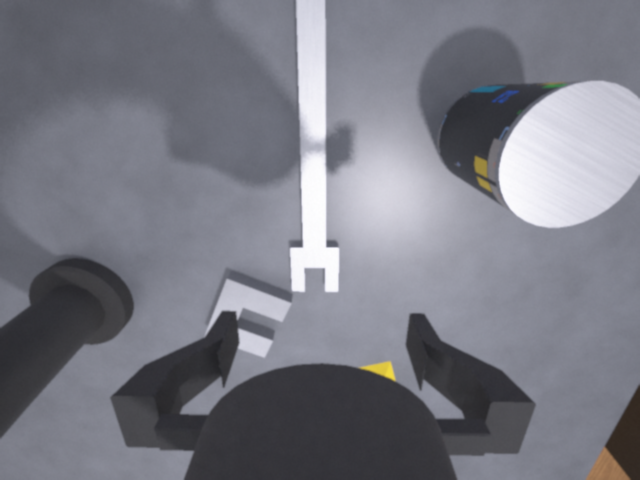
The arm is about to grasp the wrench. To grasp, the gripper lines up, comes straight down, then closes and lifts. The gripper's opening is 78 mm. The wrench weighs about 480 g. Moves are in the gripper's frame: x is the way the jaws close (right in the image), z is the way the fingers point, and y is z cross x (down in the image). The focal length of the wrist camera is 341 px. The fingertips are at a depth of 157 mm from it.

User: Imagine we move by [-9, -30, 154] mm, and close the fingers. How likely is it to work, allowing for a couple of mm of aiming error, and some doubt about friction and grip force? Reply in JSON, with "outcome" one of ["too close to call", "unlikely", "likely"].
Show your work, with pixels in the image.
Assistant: Open fingertips: [267, 181] and [360, 182]
Their height above the table: 7 mm
Way in: clear.
The fingers overlap it by 5 mm from their tips.
Width at the pads: 19 mm
Once gripped, the pads press on it head-on.
Weight: about 480 g
Center of mass: [313, 178], 4 mm horizontally from the middle of where it's gripped
The pads can hold that.
Answer: {"outcome": "likely"}

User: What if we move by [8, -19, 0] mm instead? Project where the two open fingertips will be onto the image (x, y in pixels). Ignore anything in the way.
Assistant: [252, 291] and [430, 293]

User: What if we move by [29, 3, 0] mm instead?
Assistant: [301, 332] and [470, 334]

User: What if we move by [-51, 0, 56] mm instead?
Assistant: [176, 268] and [303, 269]

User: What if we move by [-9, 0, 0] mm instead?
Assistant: [219, 326] and [388, 329]

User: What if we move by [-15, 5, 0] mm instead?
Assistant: [208, 336] and [374, 338]

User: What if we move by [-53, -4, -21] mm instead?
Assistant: [93, 349] and [286, 352]

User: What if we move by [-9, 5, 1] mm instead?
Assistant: [220, 333] and [386, 336]

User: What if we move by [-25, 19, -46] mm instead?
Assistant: [144, 449] and [361, 453]
